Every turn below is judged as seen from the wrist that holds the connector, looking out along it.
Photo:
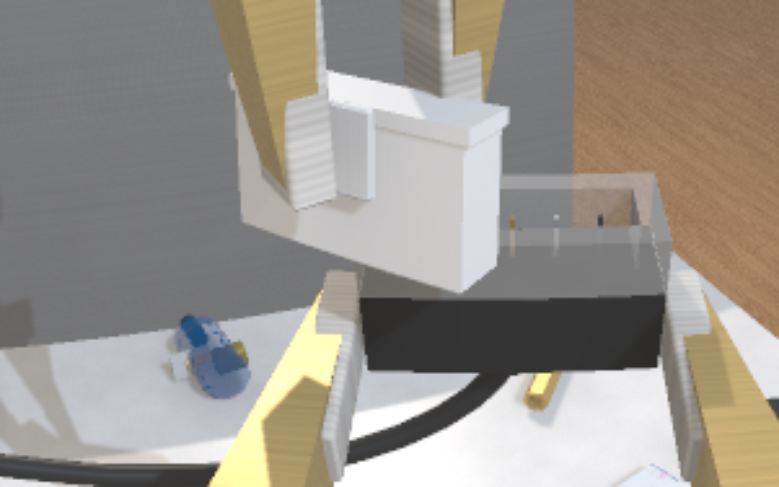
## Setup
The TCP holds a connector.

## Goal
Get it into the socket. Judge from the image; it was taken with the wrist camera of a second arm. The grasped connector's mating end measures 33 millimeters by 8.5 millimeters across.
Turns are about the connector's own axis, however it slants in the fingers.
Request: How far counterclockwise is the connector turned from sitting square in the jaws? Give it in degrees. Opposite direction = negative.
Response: 26.1

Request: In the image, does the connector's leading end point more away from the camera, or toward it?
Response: away

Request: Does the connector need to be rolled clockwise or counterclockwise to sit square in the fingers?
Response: clockwise
